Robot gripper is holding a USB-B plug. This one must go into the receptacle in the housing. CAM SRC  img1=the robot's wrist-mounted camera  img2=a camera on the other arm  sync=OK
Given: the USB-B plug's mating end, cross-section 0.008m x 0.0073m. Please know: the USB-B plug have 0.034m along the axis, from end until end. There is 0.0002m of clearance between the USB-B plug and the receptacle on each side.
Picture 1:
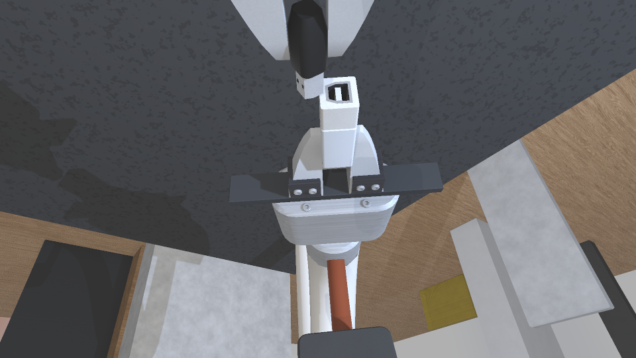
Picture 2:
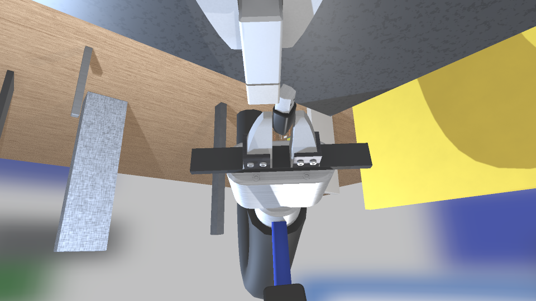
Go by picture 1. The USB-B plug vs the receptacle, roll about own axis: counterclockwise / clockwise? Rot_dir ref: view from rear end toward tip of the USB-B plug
Counterclockwise

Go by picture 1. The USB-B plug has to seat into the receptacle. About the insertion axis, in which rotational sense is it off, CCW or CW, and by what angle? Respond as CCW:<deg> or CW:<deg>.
CCW:29

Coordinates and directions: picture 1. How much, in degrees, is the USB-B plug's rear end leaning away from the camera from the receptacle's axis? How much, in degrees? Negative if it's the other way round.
+2

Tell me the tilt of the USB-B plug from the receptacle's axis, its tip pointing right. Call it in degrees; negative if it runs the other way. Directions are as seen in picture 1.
-2

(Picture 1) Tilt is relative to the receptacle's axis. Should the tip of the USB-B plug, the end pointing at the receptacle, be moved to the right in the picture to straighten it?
Yes
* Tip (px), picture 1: (309, 90)
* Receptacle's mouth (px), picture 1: (338, 92)
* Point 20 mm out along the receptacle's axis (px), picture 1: (339, 51)
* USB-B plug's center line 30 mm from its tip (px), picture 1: (307, 20)
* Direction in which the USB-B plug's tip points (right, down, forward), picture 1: [0.00, 0.49, 0.87]
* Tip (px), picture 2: (286, 92)
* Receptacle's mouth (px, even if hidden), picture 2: (263, 91)
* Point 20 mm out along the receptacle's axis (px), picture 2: (264, 115)
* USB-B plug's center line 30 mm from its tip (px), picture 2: (282, 124)
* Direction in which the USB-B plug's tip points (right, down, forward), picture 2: [0.02, -0.44, -0.90]
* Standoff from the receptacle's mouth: 1.7 mm
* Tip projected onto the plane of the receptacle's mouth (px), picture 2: (286, 89)
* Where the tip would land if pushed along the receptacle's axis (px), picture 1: (309, 93)

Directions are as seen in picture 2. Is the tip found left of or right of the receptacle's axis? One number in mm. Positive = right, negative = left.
+10.9

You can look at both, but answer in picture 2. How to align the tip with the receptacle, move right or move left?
Left
